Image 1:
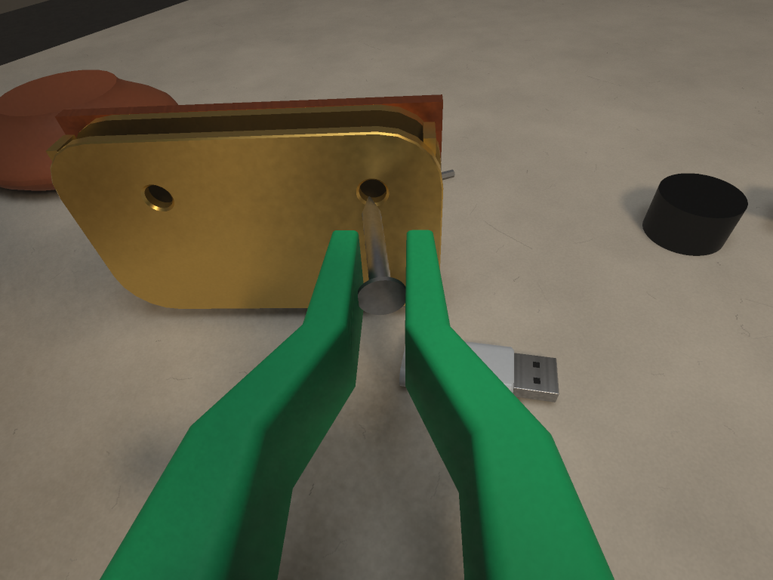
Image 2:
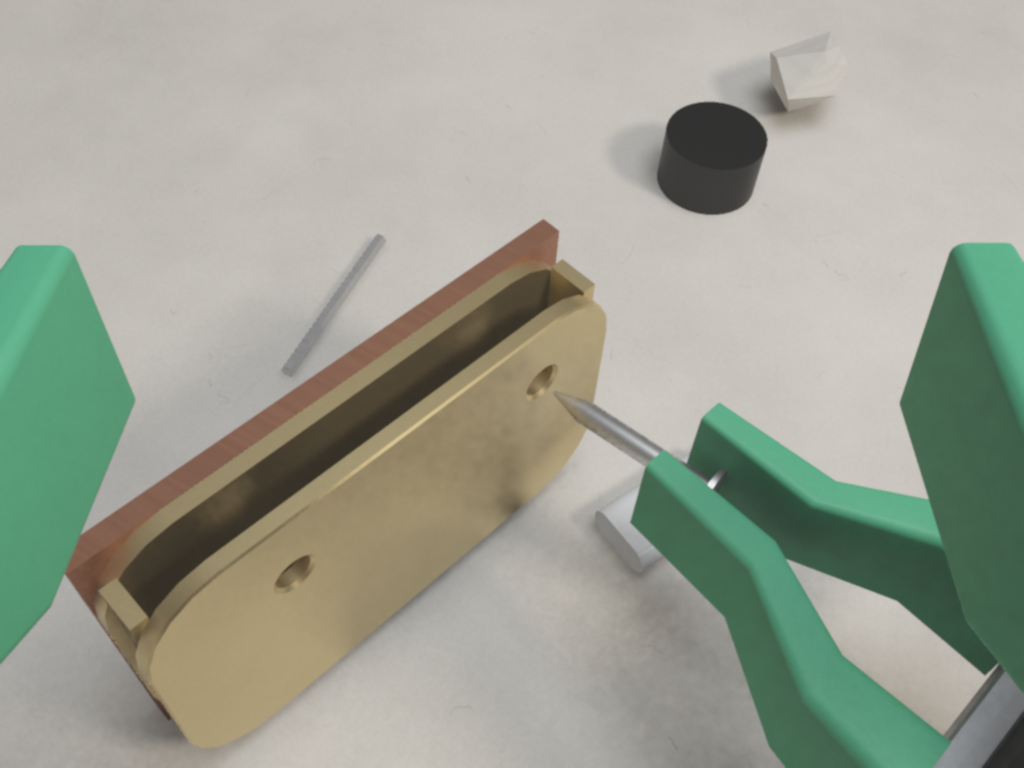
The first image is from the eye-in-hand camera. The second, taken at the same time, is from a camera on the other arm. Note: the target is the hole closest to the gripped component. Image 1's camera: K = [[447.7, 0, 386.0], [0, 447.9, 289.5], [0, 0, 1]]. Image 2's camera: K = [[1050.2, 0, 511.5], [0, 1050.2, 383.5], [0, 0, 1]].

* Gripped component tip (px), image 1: (369, 197)
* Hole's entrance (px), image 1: (372, 192)
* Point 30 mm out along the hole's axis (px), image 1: (363, 274)
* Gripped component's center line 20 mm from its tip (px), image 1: (376, 250)
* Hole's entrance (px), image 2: (542, 382)
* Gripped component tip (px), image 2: (553, 392)
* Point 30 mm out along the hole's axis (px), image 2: (663, 484)
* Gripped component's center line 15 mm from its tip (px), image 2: (620, 435)
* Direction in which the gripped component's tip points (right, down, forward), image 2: [-0.79, -0.52, 0.33]
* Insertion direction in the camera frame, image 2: [-0.70, -0.60, 0.40]
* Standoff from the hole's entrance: 0.0035 m
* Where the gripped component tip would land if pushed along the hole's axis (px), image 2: (540, 380)
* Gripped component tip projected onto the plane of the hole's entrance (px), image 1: (370, 189)

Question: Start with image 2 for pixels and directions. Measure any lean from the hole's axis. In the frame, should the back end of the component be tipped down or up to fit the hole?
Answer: down

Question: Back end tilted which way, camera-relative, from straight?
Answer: Away from the camera.

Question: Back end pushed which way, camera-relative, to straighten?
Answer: Toward the camera.

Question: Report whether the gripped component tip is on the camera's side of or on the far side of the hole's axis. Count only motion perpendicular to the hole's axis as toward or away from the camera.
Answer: Camera's side

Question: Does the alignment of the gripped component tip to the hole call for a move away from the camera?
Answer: Yes
